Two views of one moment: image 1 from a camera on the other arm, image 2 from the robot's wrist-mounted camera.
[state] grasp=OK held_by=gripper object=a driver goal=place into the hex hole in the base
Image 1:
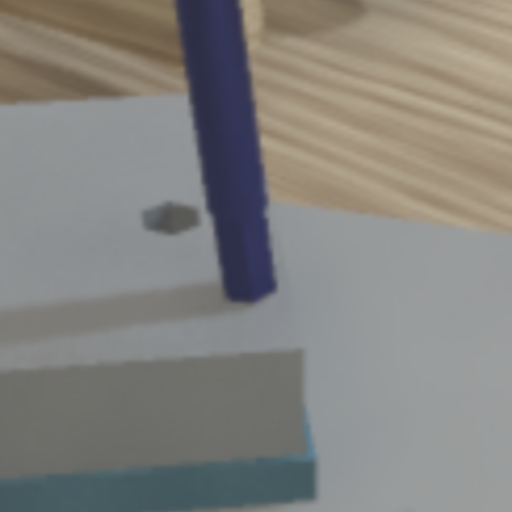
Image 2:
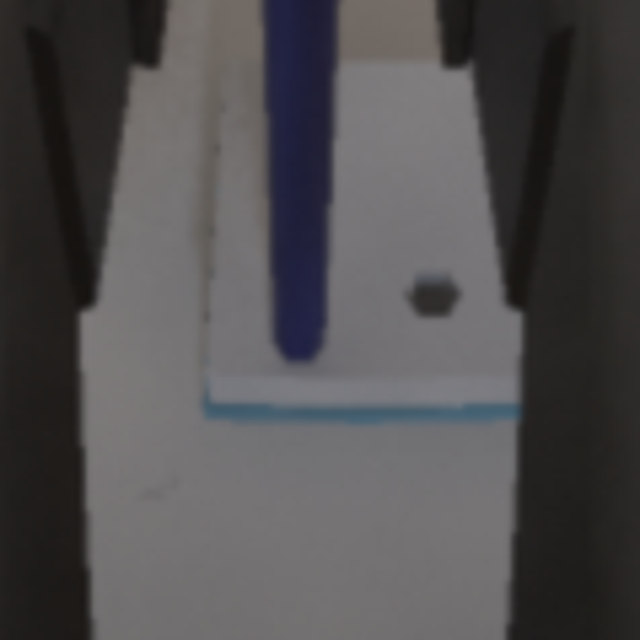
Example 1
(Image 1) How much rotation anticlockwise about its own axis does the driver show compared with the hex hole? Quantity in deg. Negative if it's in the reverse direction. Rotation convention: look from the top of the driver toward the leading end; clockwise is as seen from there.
1
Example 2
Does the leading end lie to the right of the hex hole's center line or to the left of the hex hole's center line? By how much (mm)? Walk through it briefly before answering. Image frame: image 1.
Leading end at [249, 290], hex hole at [170, 218]
Gap along the axis ≈ 0.4 mm
Pushed straight in, it lands at [250, 293]
Its miss has a component of 75.4 px to the right
Scale that way ≈ 9.46 px/mm
Offset = 75.4 / 9.46 = 8.0 mm
Answer: right, 8.0 mm
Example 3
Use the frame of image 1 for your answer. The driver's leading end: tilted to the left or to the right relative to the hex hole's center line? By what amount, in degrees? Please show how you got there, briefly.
Leading end at [249, 290]
20 mm back along its center line: [224, 117]
If it were straight, that would be at [243, 115]
The difference has a component of 19.2 px to the left
At about 10.28 px/mm, that's 19.2 / 10.28 = 1.9 mm
Its top leans asin(1.9 / 20) = 5° that way, so its leading end points to the right
Answer: right, 5°
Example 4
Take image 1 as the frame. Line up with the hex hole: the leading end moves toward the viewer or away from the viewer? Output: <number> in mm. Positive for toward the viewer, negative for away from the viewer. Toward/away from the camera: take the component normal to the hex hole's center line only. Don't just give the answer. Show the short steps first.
Image 1: leading end at [249, 290], hex hole at [170, 218]
Image 2: leading end at [299, 344], hex hole at [432, 294]
Let g be the gap along the axis, d the offset away from image 1's camera, and s the offset to the right in image 1
s ≈ 8.0 mm
In image 1 it looks -7.6 mm out along the axis: 0.86 g + 0.51 d - 0.01 s = -7.6
In image 2 it looks -13.9 mm across the axis (right is positive): 0.99 d + 0.17 s = -13.9
Solving: g = 0.4 mm, d = -15.4 mm
Answer: -15.4
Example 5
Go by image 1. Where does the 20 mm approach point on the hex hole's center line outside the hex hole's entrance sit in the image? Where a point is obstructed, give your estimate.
[160, 48]
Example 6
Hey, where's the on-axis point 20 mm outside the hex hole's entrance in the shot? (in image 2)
[446, 234]
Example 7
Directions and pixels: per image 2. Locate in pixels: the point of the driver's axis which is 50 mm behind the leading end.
[300, 135]
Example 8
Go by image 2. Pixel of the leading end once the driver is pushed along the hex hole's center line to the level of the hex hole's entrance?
[299, 345]
